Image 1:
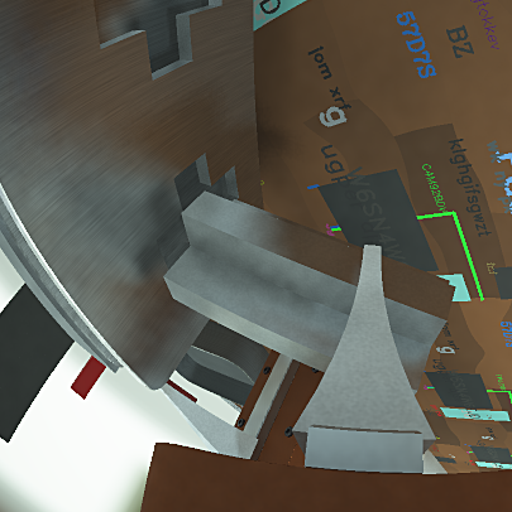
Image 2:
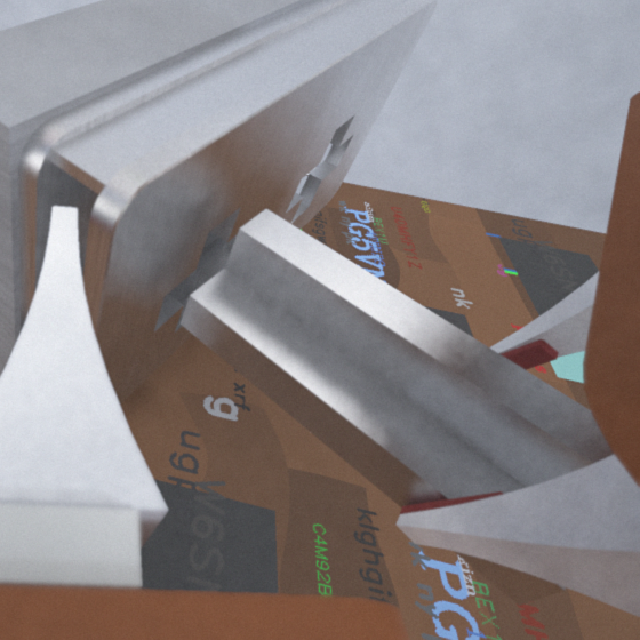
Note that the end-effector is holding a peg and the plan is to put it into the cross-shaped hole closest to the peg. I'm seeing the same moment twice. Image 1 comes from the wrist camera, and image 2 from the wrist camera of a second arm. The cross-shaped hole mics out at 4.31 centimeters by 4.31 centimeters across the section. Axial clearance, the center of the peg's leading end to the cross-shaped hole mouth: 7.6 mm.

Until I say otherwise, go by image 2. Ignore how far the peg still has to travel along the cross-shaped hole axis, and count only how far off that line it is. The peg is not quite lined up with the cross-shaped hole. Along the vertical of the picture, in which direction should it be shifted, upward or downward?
Downward
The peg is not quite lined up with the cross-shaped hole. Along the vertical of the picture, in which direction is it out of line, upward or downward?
Upward
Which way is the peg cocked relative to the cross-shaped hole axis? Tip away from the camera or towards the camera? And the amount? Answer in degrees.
Away, 2 degrees
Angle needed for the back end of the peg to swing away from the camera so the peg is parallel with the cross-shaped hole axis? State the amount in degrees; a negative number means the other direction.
2
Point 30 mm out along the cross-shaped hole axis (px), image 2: (299, 339)
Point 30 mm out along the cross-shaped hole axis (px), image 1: (273, 242)
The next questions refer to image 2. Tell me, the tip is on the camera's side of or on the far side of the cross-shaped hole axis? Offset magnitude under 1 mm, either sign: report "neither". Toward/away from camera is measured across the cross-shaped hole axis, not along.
Camera's side
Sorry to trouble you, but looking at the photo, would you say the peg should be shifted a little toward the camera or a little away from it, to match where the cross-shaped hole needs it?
away
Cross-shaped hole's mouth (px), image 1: (202, 216)
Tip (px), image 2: (231, 272)
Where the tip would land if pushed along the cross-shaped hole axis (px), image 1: (187, 239)
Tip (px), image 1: (203, 246)
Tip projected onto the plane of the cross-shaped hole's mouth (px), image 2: (207, 256)
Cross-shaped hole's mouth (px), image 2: (205, 274)
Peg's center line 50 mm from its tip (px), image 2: (418, 407)
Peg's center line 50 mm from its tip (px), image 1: (339, 304)
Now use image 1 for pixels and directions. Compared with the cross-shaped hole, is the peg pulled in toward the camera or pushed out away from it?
Pulled in
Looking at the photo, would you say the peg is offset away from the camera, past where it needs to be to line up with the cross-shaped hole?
No
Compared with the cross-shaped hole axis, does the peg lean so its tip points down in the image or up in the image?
Up
